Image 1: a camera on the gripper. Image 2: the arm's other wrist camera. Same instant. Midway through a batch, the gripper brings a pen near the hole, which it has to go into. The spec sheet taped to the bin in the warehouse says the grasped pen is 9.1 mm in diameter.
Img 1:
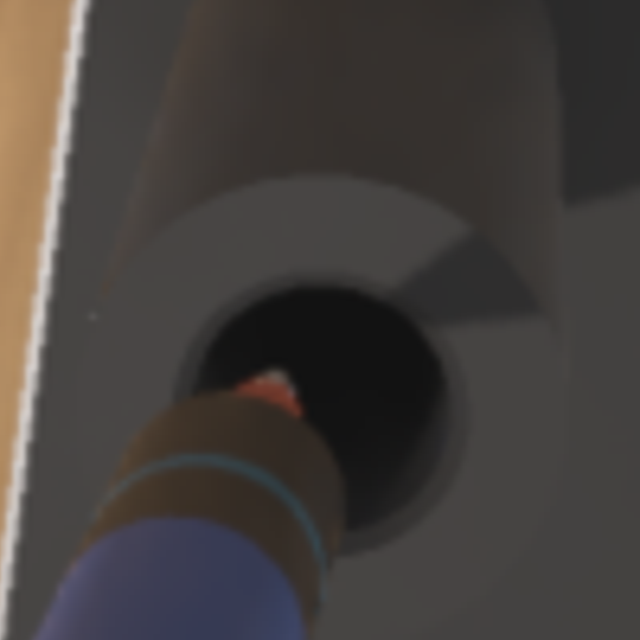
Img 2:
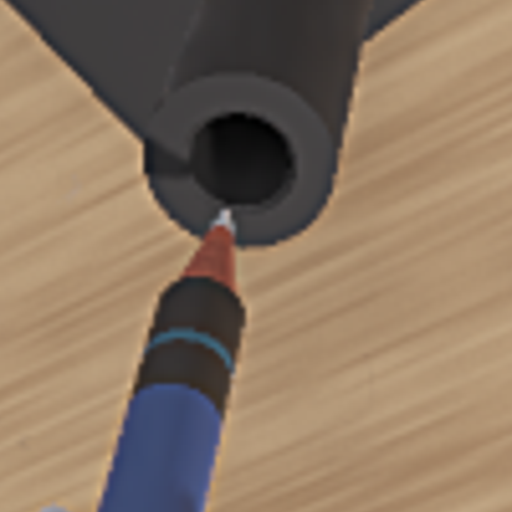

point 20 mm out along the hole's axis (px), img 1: [301, 553]
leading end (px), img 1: [275, 382]
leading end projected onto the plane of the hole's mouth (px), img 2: [233, 190]
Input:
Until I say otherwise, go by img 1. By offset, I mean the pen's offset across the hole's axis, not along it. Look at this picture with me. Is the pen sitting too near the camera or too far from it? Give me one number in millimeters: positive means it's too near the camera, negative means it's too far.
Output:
+2.7 mm
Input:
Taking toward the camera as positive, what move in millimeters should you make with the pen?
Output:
-2.7 mm
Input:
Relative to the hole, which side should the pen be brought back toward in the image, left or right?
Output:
Right
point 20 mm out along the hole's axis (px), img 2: [212, 249]
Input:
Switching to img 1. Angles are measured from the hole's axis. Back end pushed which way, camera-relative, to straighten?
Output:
Away from the camera.
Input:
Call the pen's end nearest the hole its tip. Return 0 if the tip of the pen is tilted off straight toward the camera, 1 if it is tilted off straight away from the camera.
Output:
1
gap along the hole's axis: 5.4 mm
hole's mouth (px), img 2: [238, 163]
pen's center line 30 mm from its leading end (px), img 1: [202, 574]
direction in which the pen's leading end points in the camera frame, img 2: [0.14, -0.55, 0.83]
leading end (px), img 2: [226, 212]
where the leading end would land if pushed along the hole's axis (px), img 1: [281, 349]
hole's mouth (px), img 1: [320, 415]
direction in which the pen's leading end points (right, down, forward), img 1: [0.09, -0.17, 0.98]
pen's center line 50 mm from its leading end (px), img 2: [153, 501]
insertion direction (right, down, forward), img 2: [0.15, -0.50, 0.85]
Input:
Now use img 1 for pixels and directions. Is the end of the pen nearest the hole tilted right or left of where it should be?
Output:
right
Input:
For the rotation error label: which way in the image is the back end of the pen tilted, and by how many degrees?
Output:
Left, 3°
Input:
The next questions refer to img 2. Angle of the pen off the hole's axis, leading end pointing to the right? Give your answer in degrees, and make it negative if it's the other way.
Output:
-1
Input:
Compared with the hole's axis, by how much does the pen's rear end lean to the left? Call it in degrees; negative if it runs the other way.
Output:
-1
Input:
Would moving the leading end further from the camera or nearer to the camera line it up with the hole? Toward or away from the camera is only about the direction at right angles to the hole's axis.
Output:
nearer
